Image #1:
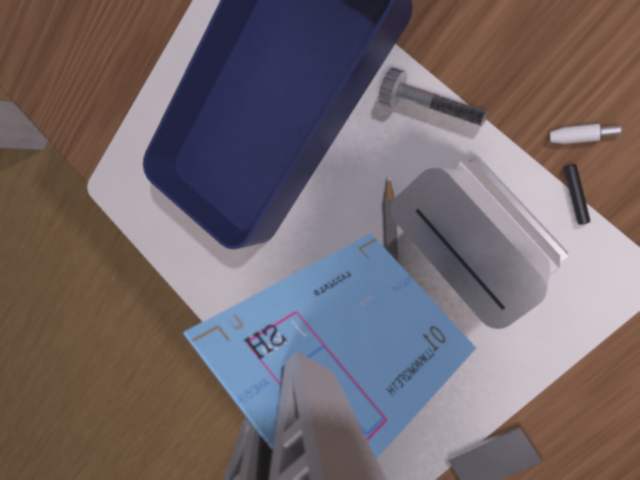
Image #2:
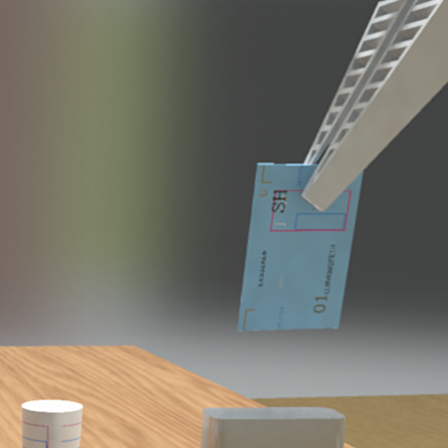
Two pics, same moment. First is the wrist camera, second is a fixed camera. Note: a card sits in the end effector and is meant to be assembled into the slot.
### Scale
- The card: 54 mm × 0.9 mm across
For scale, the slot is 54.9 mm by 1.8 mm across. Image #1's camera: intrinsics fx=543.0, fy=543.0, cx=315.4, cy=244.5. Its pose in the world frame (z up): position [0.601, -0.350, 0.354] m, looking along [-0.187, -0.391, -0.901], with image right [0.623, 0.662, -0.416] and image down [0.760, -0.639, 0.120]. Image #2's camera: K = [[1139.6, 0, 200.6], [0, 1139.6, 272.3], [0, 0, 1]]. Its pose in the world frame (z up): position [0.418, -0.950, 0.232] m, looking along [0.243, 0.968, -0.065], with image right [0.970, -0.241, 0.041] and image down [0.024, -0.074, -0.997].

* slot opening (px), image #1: x=459, y=258
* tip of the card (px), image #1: x=421, y=289
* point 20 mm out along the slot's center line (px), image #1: x=450, y=265
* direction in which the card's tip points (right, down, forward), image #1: [0.61, -0.30, 0.73]
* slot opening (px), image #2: x=280, y=414
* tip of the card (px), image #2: x=288, y=329
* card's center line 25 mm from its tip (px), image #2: x=294, y=283
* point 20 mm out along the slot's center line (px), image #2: x=281, y=375
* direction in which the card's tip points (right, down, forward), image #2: [-0.10, 0.92, 0.37]
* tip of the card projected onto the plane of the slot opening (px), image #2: x=284, y=417
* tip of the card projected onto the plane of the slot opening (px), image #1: x=446, y=268
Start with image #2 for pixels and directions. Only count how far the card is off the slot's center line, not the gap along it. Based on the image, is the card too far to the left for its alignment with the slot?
No
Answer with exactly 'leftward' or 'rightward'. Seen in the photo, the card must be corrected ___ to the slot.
leftward
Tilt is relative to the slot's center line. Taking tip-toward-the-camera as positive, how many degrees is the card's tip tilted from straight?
-18 degrees
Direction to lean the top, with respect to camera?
Away from the camera.
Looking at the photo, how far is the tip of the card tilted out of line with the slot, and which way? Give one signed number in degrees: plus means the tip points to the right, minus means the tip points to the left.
-5°
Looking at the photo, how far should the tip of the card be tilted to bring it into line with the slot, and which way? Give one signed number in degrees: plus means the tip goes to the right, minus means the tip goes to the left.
5°
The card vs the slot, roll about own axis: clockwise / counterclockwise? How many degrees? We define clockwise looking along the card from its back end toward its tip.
counterclockwise, 3°
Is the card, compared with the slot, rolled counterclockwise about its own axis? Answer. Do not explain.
yes
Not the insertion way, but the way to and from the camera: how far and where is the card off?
6.6 mm too close to the camera
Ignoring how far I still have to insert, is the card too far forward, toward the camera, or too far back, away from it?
It's too far forward.
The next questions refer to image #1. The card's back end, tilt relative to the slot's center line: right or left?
left
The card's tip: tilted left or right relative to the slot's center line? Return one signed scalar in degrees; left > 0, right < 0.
-14
